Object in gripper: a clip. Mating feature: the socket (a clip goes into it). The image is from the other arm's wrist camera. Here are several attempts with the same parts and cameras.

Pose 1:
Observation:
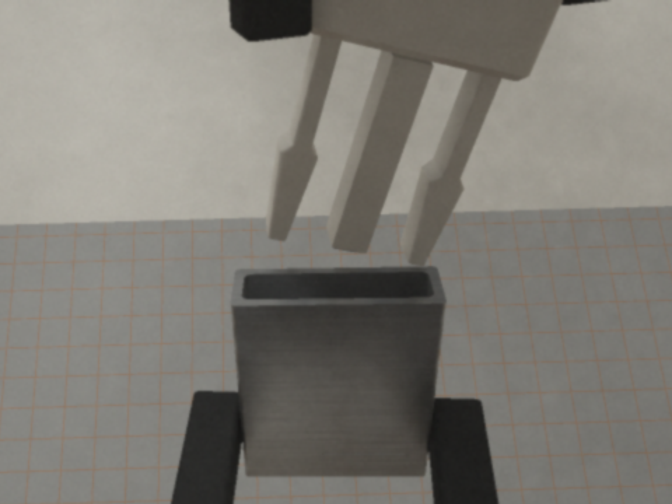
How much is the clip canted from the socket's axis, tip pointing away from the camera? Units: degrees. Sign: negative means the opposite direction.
-2
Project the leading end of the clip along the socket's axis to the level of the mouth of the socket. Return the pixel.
(344, 261)
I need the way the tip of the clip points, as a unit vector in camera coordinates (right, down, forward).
[-0.23, 0.79, 0.57]

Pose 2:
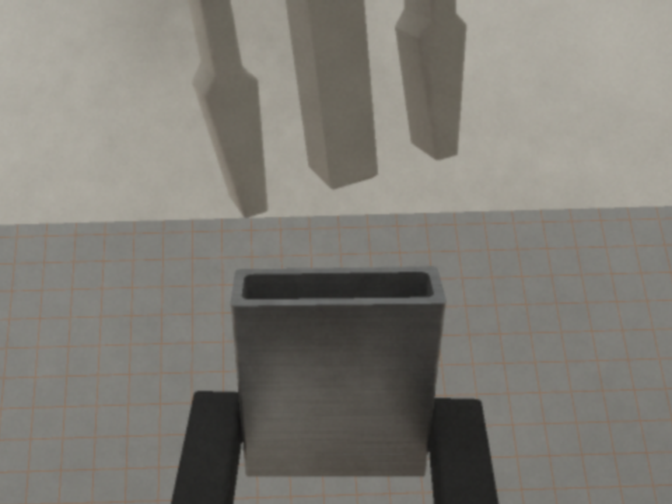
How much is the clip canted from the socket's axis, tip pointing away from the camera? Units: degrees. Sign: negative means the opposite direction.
1
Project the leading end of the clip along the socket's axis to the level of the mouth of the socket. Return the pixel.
(339, 358)
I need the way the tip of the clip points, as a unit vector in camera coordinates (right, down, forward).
[0.16, 0.79, 0.59]

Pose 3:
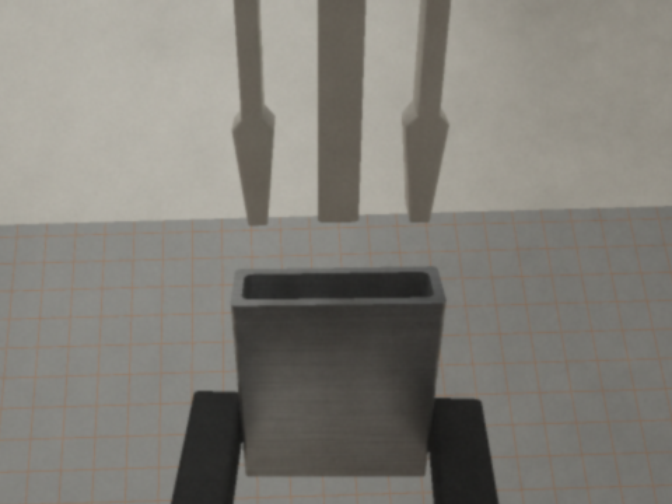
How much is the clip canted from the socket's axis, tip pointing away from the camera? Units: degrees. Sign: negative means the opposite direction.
0
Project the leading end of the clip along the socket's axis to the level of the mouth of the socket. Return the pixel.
(336, 285)
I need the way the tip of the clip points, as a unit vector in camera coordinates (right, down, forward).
[0.04, 0.81, 0.59]

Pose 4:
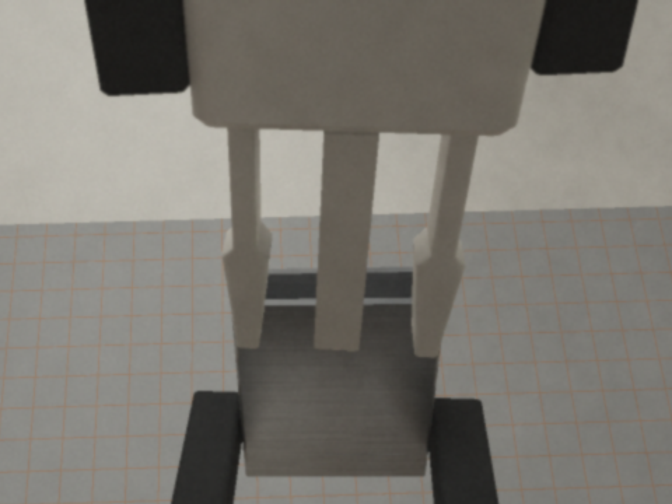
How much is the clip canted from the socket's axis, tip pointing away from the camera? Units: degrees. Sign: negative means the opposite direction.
4
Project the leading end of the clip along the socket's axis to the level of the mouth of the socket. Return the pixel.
(336, 358)
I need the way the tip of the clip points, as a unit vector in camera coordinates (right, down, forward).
[0.01, 0.76, 0.65]

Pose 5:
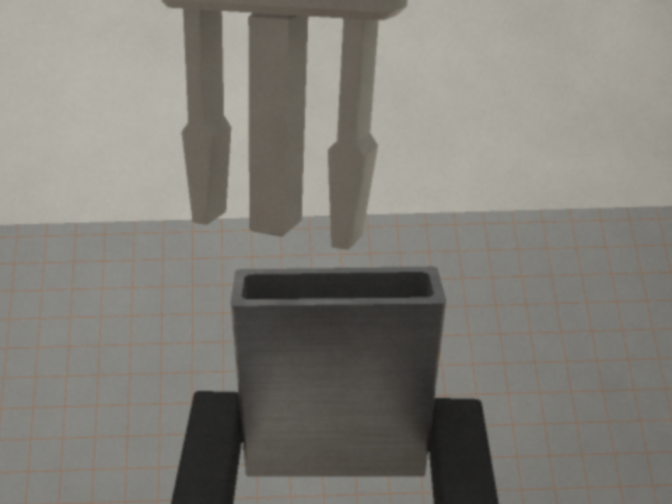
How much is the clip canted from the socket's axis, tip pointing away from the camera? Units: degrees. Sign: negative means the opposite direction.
-7
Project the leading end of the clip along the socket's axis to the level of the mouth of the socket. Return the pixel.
(277, 275)
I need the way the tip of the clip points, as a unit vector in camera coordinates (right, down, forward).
[-0.01, 0.87, 0.49]

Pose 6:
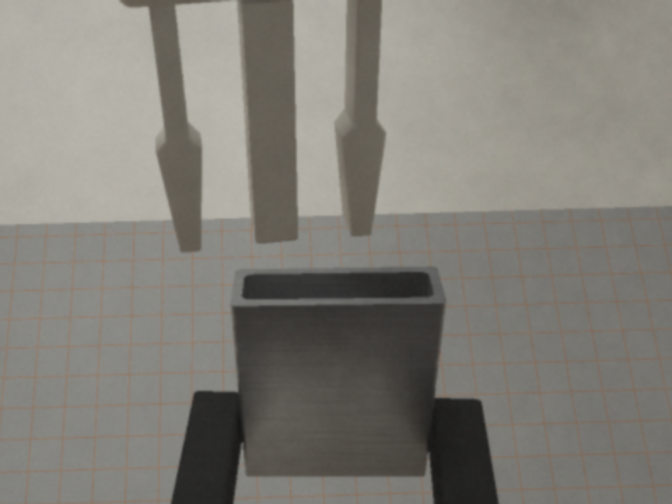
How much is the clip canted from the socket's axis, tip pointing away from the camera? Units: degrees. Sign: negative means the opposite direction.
0
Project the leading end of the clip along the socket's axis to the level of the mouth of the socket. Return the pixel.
(277, 314)
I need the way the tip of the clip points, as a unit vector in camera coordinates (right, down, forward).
[0.04, 0.81, 0.59]

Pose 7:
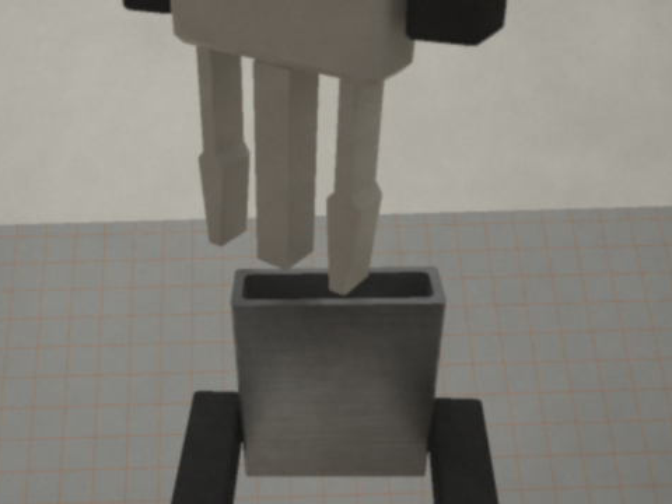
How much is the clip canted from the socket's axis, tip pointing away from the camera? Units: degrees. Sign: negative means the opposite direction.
1
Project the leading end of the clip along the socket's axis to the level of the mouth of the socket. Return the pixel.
(286, 281)
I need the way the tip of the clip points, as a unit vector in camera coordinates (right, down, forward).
[0.01, 0.80, 0.61]

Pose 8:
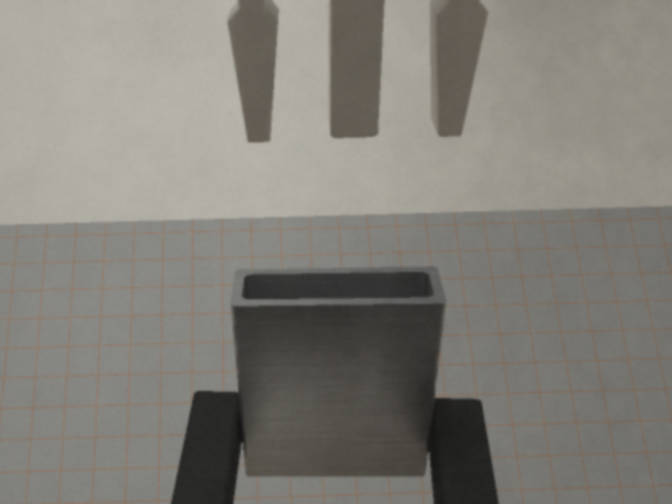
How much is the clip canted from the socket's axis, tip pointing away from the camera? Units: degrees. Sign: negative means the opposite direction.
1
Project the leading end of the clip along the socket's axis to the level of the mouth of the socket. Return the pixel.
(347, 315)
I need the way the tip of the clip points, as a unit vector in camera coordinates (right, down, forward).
[0.04, 0.79, 0.61]
